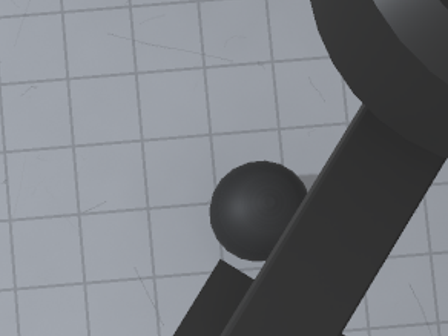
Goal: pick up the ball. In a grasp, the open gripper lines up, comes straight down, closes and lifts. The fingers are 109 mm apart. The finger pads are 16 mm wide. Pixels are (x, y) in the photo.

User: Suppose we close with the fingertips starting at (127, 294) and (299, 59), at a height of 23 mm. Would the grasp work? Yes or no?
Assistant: No
